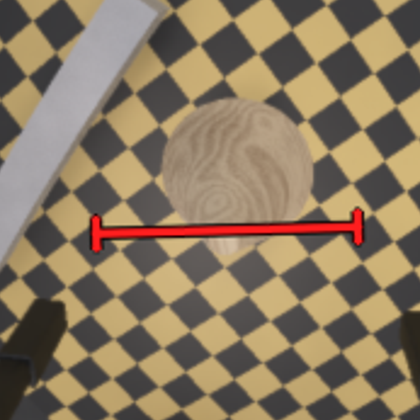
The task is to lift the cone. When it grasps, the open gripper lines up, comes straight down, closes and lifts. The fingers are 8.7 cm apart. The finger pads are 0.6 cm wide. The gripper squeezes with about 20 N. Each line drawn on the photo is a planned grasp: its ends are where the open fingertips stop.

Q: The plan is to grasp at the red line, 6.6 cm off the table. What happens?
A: It's held firmly, and lifts cleanly.
